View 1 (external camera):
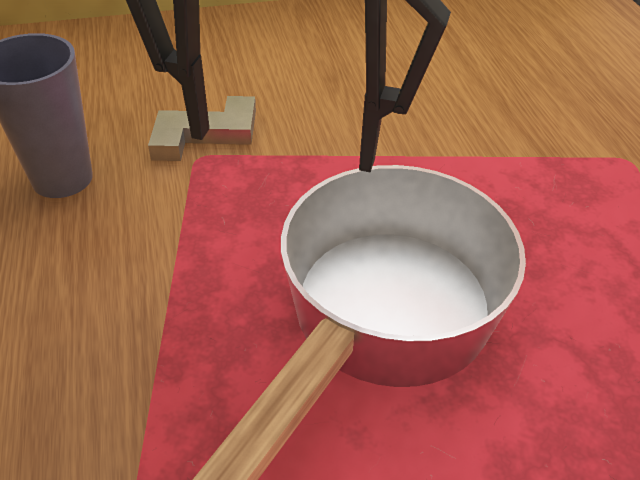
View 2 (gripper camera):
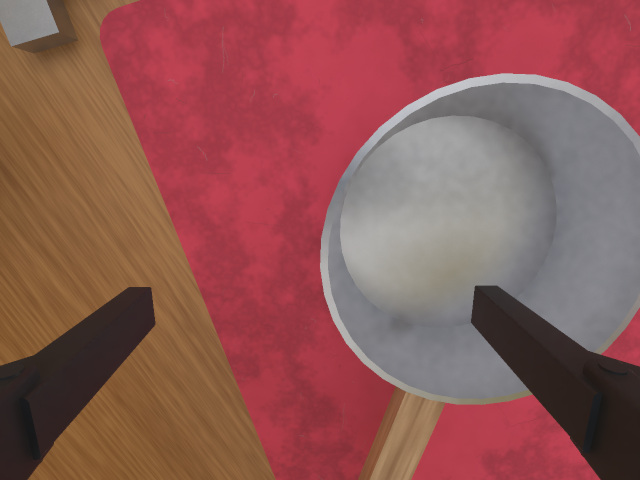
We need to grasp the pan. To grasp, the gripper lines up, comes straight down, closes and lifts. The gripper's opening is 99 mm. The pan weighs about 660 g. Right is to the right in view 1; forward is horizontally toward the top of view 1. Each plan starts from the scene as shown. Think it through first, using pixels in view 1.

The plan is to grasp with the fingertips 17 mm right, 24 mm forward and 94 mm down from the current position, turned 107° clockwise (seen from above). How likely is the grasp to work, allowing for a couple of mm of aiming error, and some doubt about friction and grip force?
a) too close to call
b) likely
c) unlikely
Open fingertips: [268, 272] and [344, 193]
Their height above the table: 23 mm
Way in: clear.
The fingers overlap it by 38 mm from their tips.
They only catch its edge, so the first finger pushes it aside.
Answer: c

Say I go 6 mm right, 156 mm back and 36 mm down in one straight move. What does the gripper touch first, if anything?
Path of the gripper's tip: [282, 148] to [284, 405]
Height above the table: 117 mm to 81 mm
Nothing is in the way.
Answer: Nothing
